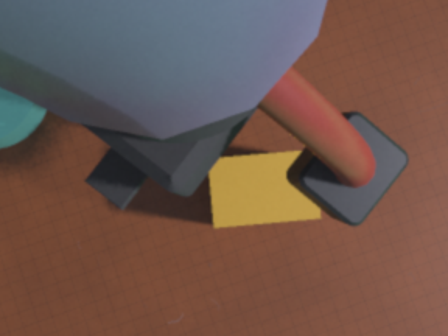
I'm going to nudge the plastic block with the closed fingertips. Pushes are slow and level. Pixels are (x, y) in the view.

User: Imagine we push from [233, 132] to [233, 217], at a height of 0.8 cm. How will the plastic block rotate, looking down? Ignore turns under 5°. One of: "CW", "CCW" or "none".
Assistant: CCW

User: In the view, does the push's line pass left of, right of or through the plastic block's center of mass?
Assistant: Left of it

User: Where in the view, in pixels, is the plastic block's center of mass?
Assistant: [261, 190]

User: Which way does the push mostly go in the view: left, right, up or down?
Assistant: down
